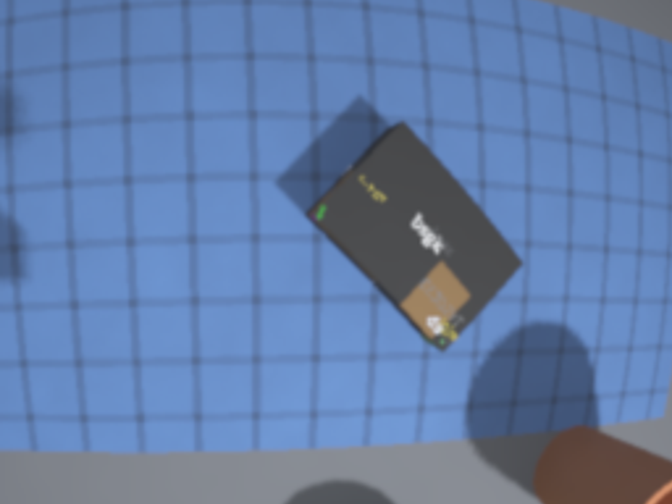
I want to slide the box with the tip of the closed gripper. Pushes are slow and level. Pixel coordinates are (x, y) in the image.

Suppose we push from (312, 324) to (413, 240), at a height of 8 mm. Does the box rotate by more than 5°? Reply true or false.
false
